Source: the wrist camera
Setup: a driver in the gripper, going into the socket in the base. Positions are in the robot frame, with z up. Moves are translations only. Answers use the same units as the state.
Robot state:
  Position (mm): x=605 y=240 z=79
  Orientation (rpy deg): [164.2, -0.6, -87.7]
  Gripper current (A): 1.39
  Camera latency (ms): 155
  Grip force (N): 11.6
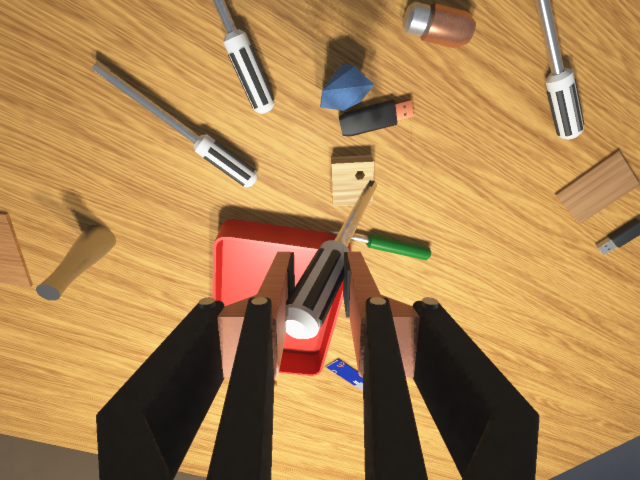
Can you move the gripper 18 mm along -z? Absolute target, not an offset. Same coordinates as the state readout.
x=605 y=240 z=61
